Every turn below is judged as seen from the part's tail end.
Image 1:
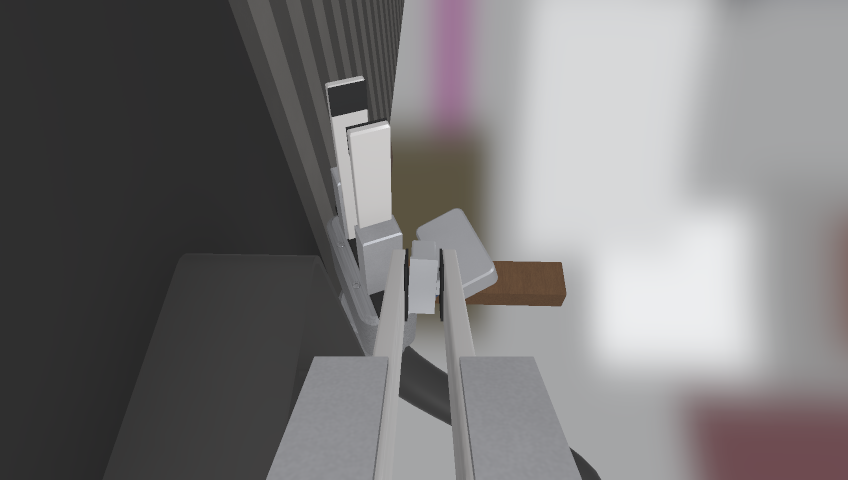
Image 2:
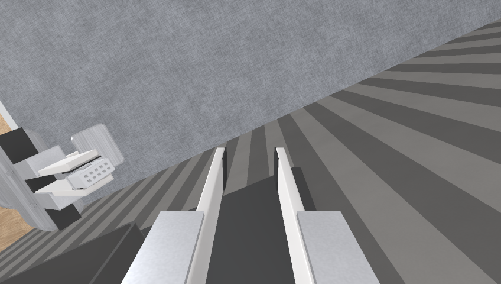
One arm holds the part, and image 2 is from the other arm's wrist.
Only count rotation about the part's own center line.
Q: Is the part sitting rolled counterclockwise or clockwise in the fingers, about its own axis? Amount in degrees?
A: clockwise, 3 deg
